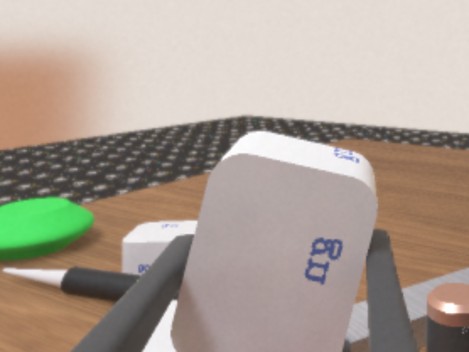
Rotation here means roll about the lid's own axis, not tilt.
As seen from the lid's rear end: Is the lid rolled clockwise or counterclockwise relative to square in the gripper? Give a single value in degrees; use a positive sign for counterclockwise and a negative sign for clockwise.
-14
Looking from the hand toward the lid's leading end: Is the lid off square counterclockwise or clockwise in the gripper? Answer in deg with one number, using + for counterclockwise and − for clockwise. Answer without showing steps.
-14
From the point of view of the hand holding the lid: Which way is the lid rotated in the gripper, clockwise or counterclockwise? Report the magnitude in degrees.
14° clockwise
